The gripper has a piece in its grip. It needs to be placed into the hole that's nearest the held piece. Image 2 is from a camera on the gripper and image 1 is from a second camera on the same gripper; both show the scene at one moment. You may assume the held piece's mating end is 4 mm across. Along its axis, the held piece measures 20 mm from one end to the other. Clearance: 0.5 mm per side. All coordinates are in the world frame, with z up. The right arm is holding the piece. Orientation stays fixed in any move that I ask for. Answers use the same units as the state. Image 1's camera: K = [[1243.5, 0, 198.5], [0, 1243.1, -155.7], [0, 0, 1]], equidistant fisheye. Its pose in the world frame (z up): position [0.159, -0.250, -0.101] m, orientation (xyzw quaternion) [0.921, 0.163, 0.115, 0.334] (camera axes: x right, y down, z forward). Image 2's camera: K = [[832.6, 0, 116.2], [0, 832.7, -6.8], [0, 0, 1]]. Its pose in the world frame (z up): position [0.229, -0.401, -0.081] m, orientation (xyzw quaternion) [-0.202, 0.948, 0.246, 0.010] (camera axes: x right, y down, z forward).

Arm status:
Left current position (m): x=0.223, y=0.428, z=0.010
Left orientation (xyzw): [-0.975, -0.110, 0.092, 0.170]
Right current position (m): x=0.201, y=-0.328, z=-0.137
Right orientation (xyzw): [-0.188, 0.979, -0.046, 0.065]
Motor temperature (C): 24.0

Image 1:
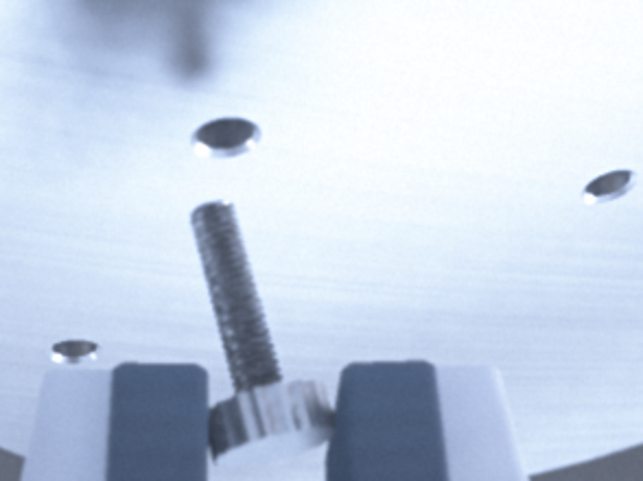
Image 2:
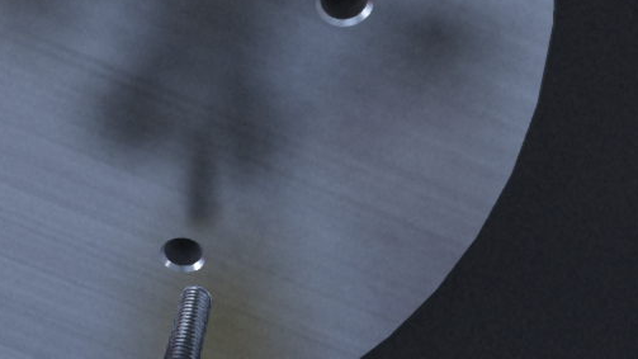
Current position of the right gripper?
x=0.201, y=-0.328, z=-0.137
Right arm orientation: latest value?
[-0.188, 0.979, -0.046, 0.065]
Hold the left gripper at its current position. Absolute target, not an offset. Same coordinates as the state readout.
x=0.223, y=0.428, z=0.010
